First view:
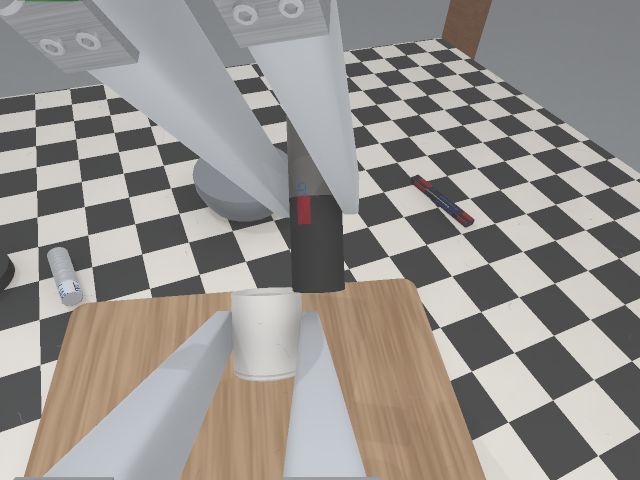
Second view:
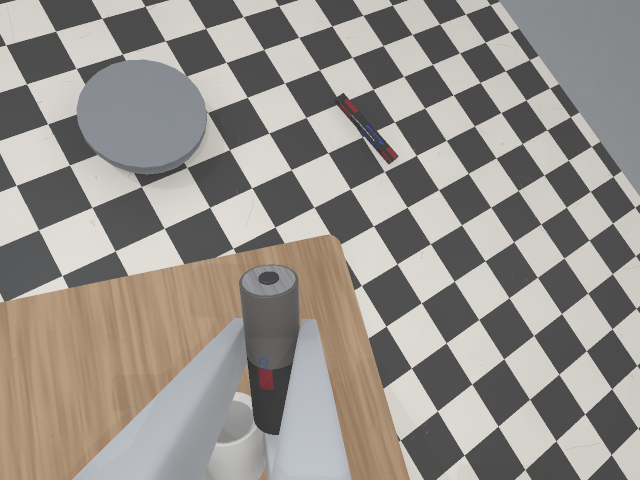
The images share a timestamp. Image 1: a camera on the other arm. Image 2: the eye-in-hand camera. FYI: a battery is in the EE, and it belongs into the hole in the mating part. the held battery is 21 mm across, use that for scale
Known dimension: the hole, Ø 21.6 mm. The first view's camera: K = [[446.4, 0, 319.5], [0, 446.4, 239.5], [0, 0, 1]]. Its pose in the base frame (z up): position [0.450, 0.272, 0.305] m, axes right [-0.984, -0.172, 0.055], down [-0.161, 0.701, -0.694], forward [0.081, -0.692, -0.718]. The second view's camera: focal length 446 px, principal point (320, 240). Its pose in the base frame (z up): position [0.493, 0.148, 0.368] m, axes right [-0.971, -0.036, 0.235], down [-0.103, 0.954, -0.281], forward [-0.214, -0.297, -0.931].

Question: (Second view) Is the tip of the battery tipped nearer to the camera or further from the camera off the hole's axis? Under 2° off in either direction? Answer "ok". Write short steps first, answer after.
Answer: If it were straight, the battery would be seen about 40° from end-on
It's seen about 40° from end-on
Its rear end leans 40 - 40 = 0°
Answer: ok

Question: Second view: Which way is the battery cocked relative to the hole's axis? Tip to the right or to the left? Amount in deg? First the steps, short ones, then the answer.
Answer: Tip at (277, 414)
50 mm back along its center line: (271, 323)
If it were straight, that would be at (271, 323)
The difference has a component of 0.0 px to the left
At about 2.67 px/mm, that's 0.0 / 2.67 = 0.0 mm
Its rear end leans asin(0.0 / 50) = 0° that way
Answer: 0°
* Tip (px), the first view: (318, 290)
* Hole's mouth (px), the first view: (266, 291)
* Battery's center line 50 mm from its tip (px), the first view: (314, 164)
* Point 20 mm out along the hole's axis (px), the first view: (264, 242)
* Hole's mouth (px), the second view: (227, 417)
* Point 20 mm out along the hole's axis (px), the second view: (222, 383)
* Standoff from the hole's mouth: 0.2 mm
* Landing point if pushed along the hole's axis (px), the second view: (278, 414)
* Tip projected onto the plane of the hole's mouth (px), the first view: (318, 290)

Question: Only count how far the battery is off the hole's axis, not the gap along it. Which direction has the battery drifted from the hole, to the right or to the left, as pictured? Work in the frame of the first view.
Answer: It has drifted to the right.

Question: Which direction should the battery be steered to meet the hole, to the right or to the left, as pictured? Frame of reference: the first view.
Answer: It should be steered to the left.
